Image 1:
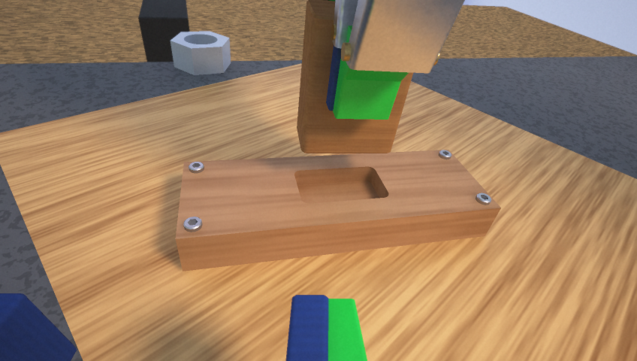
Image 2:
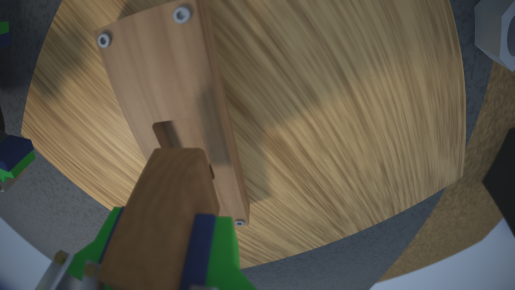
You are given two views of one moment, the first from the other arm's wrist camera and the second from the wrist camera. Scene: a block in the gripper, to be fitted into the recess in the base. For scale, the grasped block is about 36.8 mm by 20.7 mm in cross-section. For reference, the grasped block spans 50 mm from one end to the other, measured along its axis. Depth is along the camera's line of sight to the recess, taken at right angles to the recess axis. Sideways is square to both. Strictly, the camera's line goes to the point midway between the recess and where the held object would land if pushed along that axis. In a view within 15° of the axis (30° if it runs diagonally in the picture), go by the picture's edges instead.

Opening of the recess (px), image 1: x=340, y=183
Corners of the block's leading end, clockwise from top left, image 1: x=297, y=126, x=377, y=127, x=390, y=153, x=302, y=153
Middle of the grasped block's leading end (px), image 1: x=342, y=139
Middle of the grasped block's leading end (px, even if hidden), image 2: x=189, y=181
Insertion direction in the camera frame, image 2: [0.00, -0.63, 0.78]
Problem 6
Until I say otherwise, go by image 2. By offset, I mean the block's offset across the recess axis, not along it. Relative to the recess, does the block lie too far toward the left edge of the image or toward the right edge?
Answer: It lies too far toward the right edge.
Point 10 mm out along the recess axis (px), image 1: x=344, y=164
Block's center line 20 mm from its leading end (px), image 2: x=176, y=223
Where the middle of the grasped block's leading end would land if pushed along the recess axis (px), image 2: x=198, y=152
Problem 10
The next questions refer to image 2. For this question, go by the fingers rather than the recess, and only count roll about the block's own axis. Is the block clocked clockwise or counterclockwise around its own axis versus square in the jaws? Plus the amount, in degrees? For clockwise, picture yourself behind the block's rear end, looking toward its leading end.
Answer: 0°
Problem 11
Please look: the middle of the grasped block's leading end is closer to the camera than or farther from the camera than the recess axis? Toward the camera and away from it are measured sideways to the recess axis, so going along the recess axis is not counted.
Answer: Closer
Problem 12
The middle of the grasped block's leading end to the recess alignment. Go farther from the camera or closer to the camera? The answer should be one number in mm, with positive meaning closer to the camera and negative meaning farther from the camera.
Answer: -3.5
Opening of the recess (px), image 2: x=184, y=153
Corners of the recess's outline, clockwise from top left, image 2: x=150, y=123, x=195, y=117, x=216, y=180, x=177, y=181
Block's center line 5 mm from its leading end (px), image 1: x=344, y=129
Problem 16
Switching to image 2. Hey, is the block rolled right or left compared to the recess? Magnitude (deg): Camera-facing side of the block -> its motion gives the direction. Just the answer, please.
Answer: 4° right
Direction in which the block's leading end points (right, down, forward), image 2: [0.03, -0.63, 0.78]
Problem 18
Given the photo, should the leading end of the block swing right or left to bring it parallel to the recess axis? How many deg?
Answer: 1° left
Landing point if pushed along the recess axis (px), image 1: x=336, y=174
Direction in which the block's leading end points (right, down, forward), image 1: [-0.11, 0.76, 0.64]
